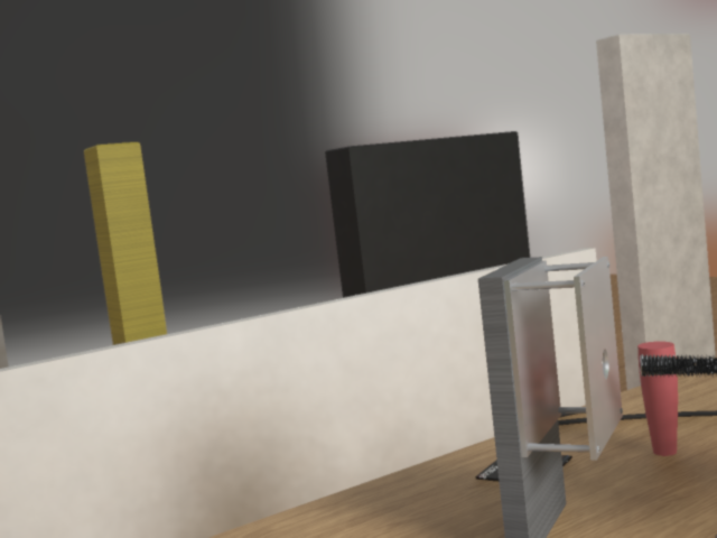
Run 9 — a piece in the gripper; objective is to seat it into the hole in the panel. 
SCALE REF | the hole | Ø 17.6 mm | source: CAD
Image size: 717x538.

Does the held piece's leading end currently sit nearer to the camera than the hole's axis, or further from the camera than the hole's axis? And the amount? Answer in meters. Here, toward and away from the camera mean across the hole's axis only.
Can't tell exactly from this view: somewhere between 0.0080 m nearer and 0.0080 m further. A closer look or another angle would help.

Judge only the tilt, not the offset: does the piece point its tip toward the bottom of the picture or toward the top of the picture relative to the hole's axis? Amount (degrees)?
1 degree up

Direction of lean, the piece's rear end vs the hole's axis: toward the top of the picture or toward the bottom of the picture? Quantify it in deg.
1 degree down

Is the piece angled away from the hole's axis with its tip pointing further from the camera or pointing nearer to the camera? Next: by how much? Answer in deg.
3 degrees nearer

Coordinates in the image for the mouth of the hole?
[605, 363]

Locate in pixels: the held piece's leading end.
[641, 365]

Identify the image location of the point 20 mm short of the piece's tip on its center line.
[671, 365]

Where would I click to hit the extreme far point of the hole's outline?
[608, 363]

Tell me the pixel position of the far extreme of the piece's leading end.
[642, 365]

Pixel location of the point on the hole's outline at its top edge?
[605, 351]

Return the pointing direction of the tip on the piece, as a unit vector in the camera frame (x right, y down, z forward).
[-0.91, 0.04, 0.41]

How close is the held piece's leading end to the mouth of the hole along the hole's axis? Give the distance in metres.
0.0243 m

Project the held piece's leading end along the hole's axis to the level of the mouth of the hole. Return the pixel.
[605, 366]
